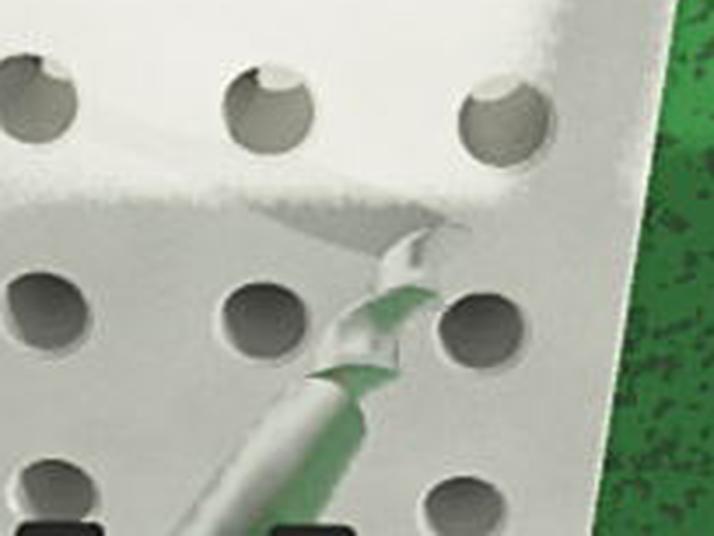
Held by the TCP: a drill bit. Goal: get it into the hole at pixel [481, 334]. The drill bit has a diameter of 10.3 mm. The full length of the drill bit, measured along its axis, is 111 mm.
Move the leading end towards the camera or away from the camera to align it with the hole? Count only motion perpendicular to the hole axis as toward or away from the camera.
away
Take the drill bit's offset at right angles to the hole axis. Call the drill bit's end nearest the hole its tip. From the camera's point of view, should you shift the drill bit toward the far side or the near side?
The far side
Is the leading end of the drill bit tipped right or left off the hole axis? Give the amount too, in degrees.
right, 13 deg
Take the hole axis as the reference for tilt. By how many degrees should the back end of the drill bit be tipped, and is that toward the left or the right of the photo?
13°, toward the right.
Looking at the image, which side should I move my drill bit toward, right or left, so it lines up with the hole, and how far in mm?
Right, 4.3 mm
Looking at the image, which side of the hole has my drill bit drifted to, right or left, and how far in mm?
Left, 4.3 mm
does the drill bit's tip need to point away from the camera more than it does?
no
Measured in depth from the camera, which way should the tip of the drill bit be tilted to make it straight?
Toward the camera
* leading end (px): [438, 247]
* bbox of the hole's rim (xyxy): [437, 295, 525, 372]
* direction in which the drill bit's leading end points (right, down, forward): [0.24, -0.38, 0.89]
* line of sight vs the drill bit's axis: 20 deg
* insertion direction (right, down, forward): [0.00, -0.52, 0.86]
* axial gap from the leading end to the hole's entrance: 1.0 mm
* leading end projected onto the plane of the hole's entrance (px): [438, 244]
